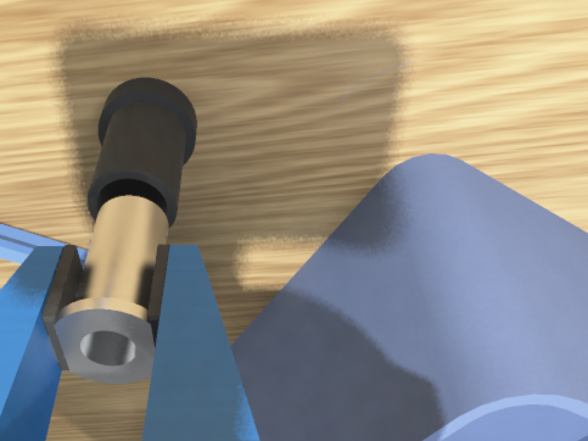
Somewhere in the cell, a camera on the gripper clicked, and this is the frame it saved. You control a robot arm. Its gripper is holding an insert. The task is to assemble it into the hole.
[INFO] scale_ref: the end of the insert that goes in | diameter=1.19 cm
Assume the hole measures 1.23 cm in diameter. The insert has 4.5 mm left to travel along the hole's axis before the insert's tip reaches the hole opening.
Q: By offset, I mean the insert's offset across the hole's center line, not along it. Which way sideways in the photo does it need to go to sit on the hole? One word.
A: left

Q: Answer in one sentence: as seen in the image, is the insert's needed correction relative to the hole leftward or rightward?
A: Its needed correction is leftward.
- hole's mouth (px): (132, 207)

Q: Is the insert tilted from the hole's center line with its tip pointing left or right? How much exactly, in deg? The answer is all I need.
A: 0°
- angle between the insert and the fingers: 0°
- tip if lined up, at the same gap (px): (128, 224)
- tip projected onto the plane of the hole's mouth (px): (136, 207)

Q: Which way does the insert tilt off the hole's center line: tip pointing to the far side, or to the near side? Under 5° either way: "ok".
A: ok
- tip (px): (133, 224)
